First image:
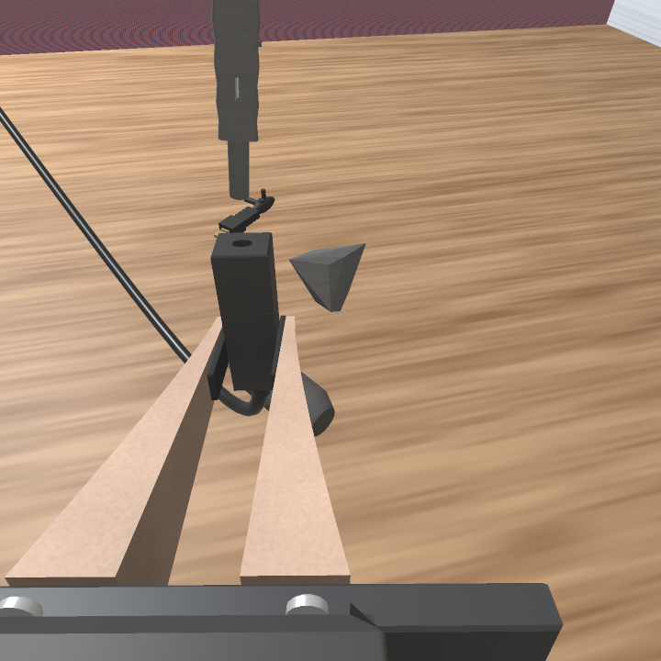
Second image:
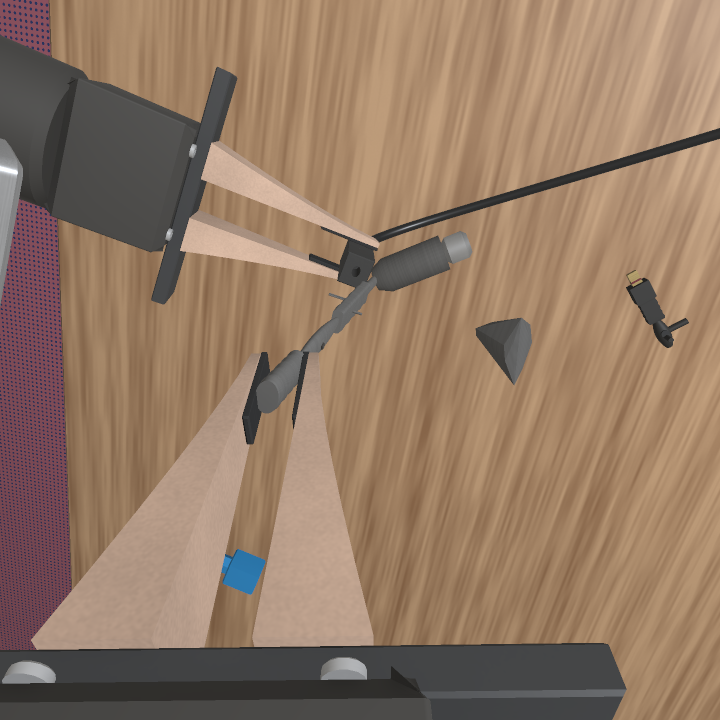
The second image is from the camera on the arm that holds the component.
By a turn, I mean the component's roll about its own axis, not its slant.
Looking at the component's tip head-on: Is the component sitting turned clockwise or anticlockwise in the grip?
anticlockwise
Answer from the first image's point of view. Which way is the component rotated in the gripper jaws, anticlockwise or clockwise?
clockwise
